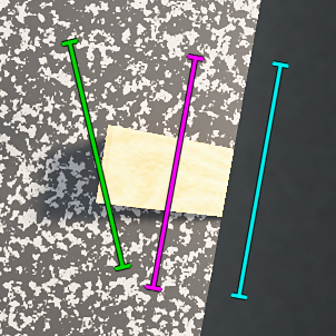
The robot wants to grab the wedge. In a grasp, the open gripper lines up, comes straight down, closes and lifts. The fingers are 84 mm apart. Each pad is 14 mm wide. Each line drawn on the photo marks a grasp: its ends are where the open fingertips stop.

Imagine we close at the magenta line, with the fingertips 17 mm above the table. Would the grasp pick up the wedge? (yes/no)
yes
